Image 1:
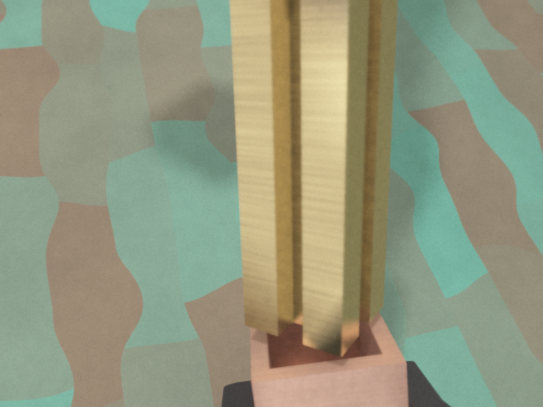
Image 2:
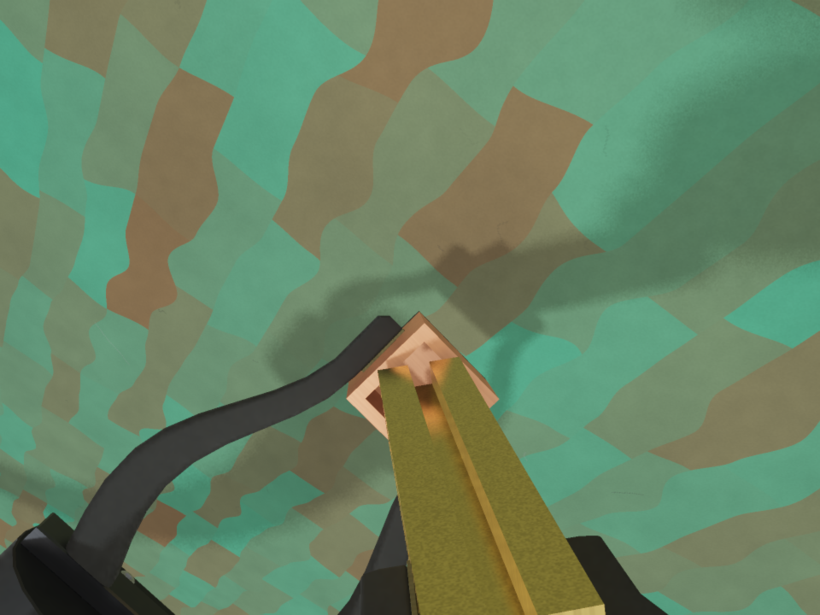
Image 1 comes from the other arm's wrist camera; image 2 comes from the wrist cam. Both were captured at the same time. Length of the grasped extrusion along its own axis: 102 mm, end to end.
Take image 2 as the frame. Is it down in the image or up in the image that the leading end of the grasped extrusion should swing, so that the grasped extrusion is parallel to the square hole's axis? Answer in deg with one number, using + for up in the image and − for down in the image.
-4
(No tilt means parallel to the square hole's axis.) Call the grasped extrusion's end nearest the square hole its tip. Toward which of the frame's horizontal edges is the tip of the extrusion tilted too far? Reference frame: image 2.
Toward the top edge
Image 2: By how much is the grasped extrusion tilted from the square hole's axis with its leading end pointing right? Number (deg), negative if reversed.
-3
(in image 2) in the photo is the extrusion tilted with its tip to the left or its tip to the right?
left
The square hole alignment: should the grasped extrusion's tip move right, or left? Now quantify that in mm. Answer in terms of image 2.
0.0 mm
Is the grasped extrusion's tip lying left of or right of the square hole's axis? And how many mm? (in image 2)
0.0 mm
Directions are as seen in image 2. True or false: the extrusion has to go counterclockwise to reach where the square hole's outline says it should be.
True.
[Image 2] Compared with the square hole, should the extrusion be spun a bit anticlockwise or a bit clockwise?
anticlockwise
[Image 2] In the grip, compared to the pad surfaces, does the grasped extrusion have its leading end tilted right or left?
left
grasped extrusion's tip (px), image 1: (316, 315)
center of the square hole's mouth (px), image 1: (317, 331)
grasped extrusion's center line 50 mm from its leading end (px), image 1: (316, 47)
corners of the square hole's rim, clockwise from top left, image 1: (264, 313), (357, 301), (382, 354), (269, 368)
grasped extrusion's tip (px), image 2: (423, 402)
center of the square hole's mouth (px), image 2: (423, 398)
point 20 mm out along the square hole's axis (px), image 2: (429, 421)
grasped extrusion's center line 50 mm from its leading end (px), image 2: (455, 493)
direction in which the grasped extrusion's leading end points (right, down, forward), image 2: [-0.09, -0.20, 0.97]
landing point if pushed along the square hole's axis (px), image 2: (423, 398)
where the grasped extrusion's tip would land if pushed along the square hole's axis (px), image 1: (317, 331)
